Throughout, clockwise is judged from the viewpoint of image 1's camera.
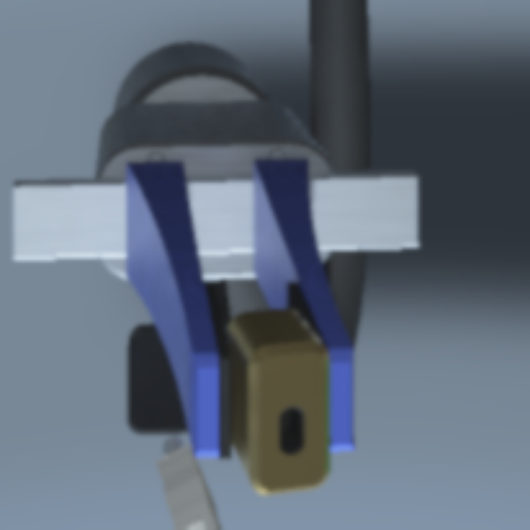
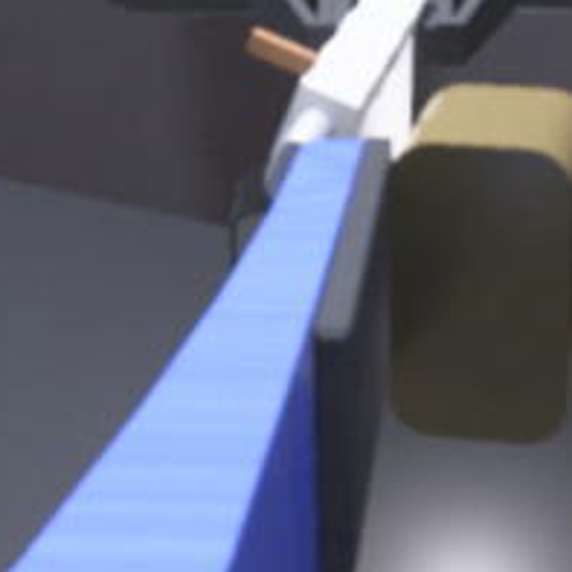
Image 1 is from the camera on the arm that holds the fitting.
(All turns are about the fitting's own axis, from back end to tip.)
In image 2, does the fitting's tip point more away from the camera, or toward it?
Toward
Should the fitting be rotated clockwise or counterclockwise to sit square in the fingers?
Clockwise
